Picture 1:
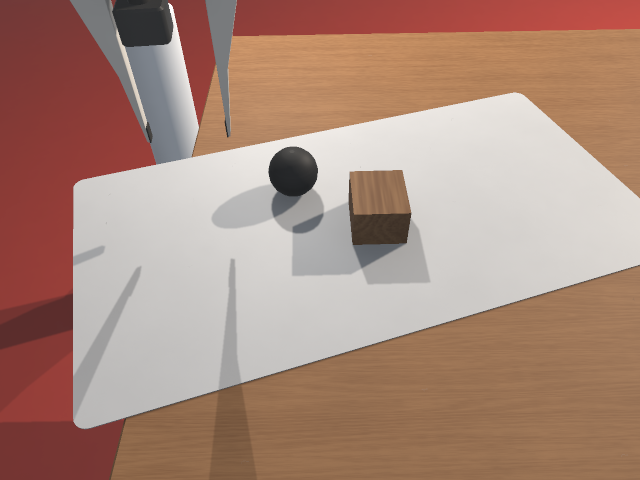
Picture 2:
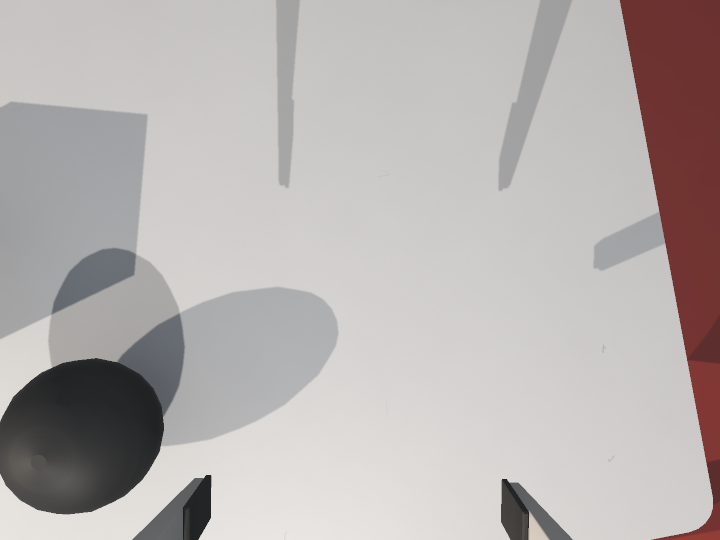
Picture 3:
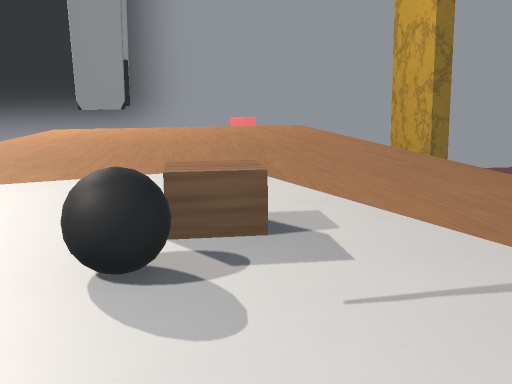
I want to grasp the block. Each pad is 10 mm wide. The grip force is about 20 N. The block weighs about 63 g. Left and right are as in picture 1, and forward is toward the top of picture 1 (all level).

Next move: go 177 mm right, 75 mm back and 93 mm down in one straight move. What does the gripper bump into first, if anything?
The block
